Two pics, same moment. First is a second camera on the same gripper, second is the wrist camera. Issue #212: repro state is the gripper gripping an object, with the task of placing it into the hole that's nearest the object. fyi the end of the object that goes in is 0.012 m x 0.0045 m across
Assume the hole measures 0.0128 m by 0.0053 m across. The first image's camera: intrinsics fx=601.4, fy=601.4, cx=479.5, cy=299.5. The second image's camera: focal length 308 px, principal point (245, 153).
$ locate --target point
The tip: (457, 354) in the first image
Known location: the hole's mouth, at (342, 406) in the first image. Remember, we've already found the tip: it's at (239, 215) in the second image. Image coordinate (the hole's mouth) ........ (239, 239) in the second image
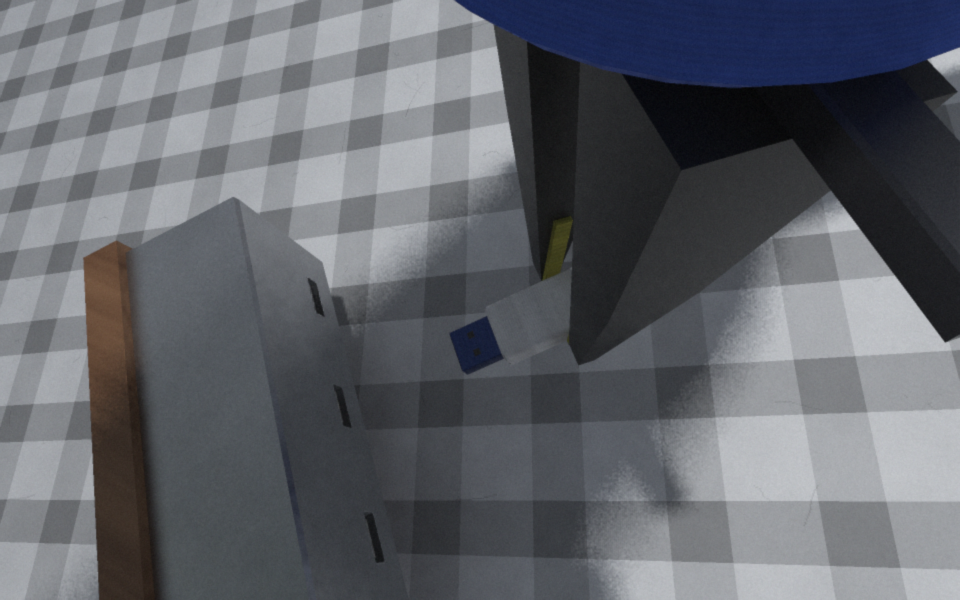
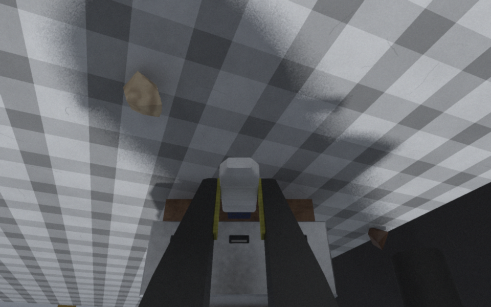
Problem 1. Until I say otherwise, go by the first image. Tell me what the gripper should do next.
It's lined up and straight, so slide it straight in.
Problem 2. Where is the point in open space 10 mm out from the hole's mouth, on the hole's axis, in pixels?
(373, 392)
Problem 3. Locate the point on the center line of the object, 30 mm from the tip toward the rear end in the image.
(557, 309)
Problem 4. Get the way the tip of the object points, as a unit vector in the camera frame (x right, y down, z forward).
[-0.90, 0.41, 0.14]
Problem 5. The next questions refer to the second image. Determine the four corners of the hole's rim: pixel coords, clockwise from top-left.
(229, 235), (249, 235), (249, 243), (228, 243)
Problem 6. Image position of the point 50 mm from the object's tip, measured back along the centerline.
(239, 163)
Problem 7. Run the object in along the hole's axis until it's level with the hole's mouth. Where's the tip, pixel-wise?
(239, 239)
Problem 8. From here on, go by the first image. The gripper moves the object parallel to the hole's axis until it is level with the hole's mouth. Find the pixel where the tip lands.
(342, 406)
